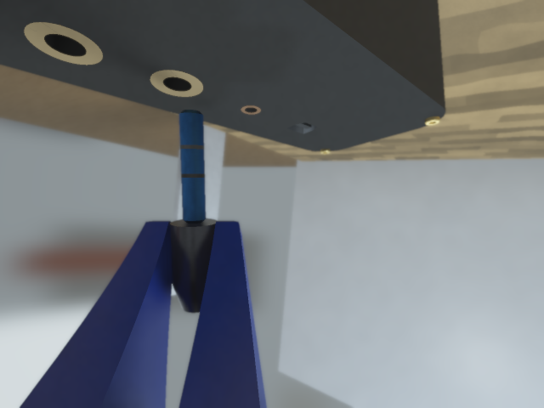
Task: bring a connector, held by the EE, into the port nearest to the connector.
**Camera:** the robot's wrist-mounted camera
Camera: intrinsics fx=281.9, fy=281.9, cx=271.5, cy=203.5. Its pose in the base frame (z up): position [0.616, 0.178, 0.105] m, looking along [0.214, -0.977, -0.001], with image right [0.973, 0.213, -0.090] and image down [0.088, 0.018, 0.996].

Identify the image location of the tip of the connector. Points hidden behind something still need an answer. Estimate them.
(191, 111)
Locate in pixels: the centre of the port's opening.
(177, 84)
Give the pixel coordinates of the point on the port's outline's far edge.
(177, 90)
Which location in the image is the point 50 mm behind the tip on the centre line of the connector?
(196, 289)
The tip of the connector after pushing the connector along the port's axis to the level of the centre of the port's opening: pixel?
(191, 92)
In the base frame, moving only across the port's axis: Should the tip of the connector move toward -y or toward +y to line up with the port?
+y
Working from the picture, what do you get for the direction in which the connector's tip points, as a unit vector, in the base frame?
[-0.11, 0.11, -0.99]
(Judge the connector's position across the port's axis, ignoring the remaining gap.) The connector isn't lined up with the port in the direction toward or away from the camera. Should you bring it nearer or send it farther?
Nearer
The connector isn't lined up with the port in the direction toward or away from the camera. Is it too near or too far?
Too far
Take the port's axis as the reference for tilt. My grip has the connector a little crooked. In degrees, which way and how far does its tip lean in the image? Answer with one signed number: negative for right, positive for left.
4°
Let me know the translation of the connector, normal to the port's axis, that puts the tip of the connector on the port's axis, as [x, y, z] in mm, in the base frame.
[-3.3, 3.6, -0.2]
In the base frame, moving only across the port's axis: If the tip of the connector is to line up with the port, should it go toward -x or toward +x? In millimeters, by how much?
-x, 3.3 mm
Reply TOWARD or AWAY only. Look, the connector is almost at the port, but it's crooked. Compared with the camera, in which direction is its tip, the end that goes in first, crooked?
TOWARD
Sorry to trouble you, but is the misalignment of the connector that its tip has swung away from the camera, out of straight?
No
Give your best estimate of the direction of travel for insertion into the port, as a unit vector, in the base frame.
[-0.06, -0.12, -0.99]
